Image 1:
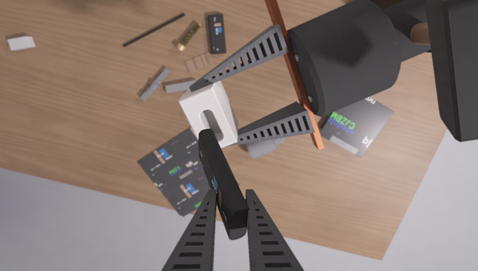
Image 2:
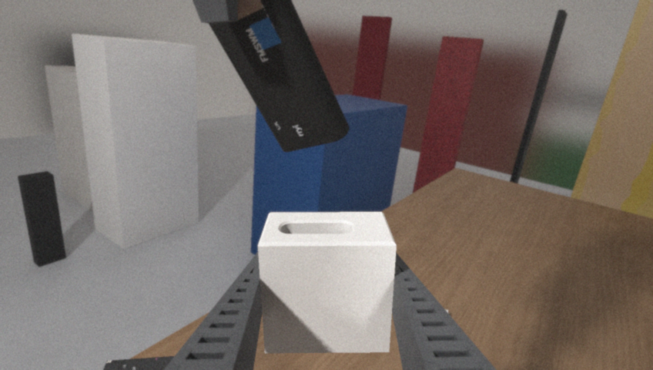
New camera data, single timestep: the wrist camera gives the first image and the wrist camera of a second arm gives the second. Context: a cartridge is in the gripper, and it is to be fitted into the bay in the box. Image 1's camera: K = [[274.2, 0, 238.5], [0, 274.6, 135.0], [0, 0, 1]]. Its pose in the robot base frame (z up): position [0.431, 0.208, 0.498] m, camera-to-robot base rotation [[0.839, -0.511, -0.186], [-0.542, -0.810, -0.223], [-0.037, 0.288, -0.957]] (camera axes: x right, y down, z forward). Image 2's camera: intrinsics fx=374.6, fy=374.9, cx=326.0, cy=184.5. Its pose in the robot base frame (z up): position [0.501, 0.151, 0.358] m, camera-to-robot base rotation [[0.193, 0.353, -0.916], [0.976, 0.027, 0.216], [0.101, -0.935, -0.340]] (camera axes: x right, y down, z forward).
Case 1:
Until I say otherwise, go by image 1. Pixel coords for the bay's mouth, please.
(211, 126)

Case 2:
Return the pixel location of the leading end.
(205, 144)

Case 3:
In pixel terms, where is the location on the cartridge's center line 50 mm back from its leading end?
(230, 204)

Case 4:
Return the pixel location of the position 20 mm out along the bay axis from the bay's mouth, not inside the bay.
(208, 136)

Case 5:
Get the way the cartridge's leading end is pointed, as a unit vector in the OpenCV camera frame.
[-0.35, -0.62, 0.71]

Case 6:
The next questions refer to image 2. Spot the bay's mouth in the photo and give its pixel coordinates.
(316, 226)

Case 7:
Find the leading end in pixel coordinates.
(315, 139)

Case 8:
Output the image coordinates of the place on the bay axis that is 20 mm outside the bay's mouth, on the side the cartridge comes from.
(316, 175)

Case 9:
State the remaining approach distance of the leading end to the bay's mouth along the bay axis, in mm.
33 mm

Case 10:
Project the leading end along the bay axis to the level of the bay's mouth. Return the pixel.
(316, 226)

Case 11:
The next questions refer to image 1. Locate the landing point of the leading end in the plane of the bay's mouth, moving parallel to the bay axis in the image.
(211, 126)

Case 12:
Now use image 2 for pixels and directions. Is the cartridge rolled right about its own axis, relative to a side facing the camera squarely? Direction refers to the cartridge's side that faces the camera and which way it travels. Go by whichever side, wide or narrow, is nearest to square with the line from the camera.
no

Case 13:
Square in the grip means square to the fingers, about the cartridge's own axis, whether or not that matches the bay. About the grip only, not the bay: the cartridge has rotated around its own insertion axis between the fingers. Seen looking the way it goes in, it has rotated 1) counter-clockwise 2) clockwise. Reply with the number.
2

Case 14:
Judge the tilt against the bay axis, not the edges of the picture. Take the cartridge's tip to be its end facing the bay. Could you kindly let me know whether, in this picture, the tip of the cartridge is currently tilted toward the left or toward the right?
The tip is tilted toward the right.

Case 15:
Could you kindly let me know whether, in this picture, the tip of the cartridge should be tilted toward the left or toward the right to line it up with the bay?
The tip should be tilted toward the left.

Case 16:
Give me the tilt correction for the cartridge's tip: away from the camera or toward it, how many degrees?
Toward the camera, 14°

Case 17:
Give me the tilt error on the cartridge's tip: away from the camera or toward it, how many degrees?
Away from the camera, 14°

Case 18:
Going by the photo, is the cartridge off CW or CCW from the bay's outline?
It's off 24° CW.

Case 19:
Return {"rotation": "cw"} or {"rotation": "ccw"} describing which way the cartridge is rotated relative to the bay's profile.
{"rotation": "cw"}

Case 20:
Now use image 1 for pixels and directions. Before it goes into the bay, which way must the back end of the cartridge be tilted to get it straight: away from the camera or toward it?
The back end must be tilted 11° toward the camera.

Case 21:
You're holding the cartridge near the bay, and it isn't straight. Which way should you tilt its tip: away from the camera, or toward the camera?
away
